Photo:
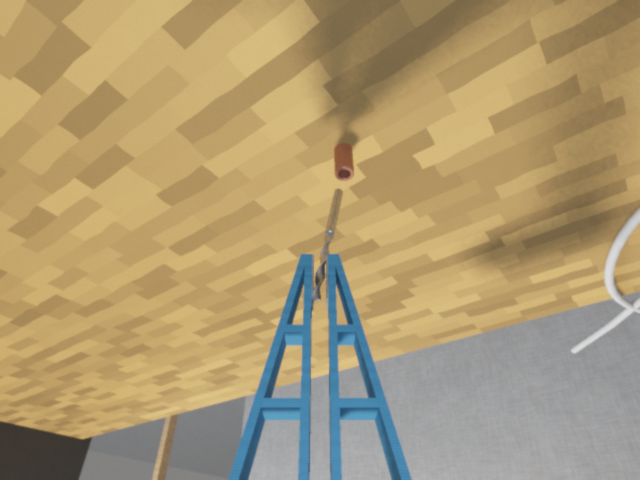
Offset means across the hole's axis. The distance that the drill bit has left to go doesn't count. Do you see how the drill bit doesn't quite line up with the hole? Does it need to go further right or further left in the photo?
It needs to go further right.
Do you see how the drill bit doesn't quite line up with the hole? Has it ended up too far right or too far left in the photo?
It's ended up too far left.
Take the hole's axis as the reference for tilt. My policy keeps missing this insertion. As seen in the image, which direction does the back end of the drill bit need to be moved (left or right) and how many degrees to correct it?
Right, 10 degrees
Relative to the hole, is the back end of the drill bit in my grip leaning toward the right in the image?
No
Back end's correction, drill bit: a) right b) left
a
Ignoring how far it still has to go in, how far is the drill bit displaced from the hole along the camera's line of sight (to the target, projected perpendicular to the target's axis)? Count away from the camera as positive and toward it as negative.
+3 mm
